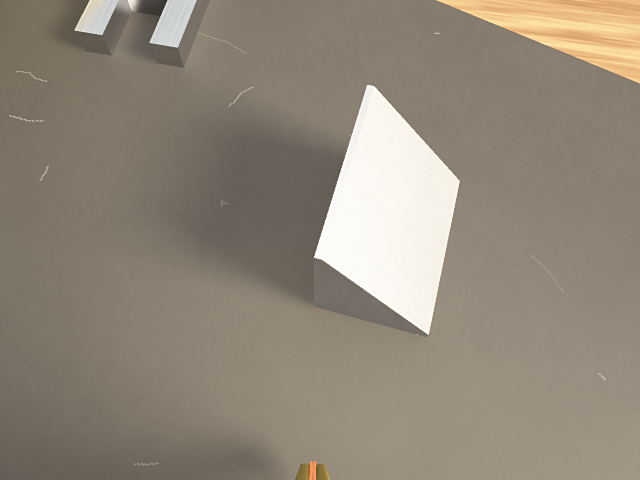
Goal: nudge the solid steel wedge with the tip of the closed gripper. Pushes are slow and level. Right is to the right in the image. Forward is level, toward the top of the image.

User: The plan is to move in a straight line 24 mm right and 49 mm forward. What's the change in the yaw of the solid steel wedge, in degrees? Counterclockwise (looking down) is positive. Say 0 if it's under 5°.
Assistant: 7

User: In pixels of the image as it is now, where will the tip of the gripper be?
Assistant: [394, 297]

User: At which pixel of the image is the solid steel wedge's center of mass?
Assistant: [378, 219]
